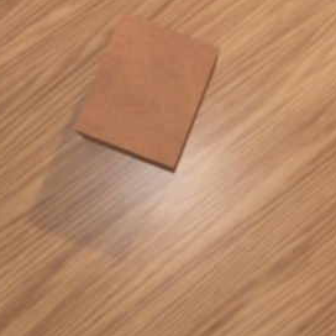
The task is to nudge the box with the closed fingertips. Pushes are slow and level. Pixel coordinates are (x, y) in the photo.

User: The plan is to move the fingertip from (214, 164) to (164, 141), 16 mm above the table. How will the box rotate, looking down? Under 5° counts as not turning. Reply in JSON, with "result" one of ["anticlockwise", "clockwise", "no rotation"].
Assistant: {"result": "clockwise"}
